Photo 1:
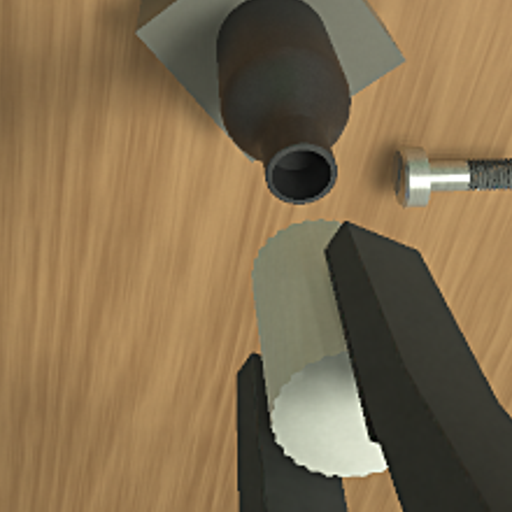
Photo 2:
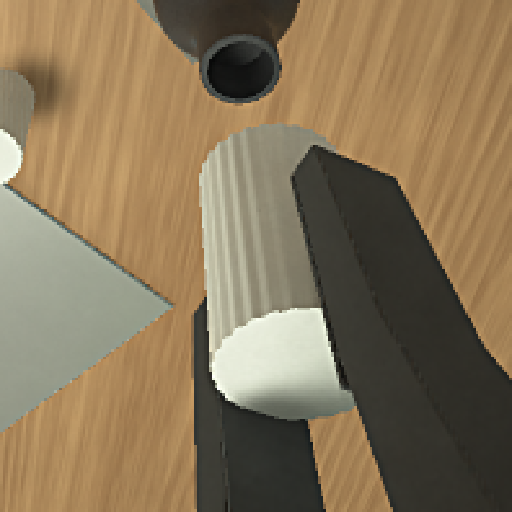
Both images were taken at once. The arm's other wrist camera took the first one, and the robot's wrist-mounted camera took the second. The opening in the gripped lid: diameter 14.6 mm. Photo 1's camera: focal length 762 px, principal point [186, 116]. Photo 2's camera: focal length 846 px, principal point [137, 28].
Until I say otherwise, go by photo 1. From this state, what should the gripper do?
Swing the gripped lid's rear end 5° away from the camera, pivoting on its leading end. Move the gripped lid 0.1 cm right. Then push it straight on.
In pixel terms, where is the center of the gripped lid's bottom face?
[315, 274]
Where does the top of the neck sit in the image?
[301, 175]
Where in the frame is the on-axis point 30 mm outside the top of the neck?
[326, 281]
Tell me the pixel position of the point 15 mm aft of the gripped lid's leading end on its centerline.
[332, 338]
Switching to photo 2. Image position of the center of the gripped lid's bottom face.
[271, 178]
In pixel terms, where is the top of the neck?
[240, 70]
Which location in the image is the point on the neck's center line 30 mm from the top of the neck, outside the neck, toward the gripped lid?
[262, 185]
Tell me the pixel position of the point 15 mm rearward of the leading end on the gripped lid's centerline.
[285, 264]
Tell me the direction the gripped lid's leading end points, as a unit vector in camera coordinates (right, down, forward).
[0.02, -0.55, 0.84]
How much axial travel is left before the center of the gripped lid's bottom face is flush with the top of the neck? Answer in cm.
2.9 cm
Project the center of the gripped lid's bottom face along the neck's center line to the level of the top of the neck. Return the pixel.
[249, 71]
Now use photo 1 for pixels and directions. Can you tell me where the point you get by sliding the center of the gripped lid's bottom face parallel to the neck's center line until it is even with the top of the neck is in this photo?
[293, 175]
